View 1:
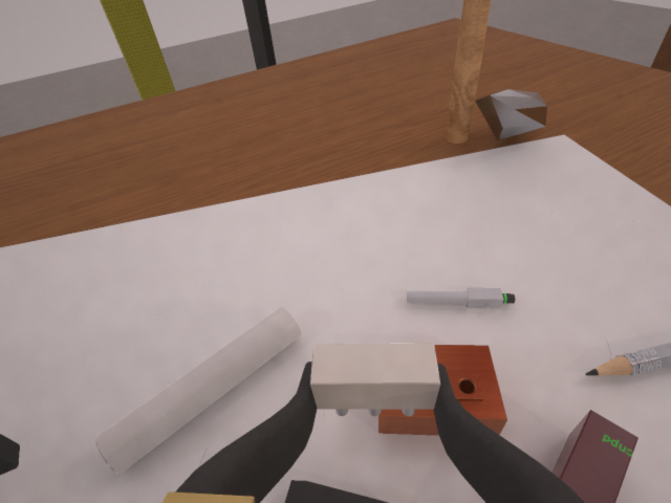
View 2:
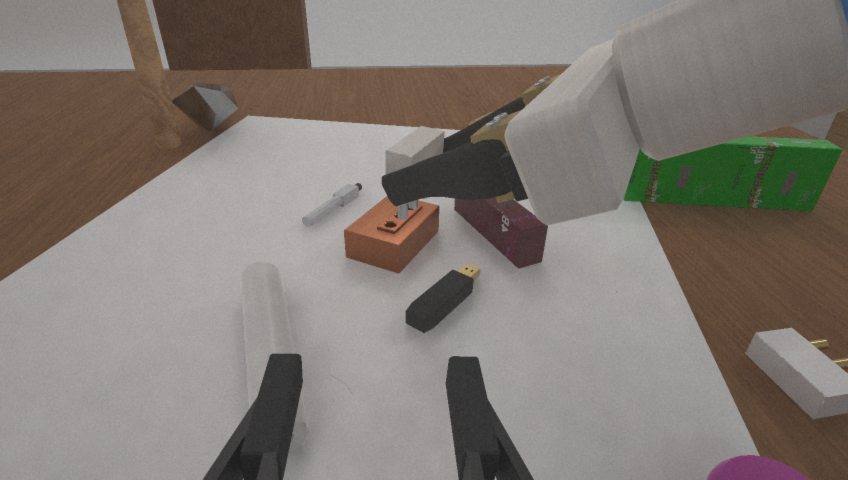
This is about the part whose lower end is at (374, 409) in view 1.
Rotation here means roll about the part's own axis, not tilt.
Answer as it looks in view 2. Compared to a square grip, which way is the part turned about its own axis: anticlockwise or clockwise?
anticlockwise
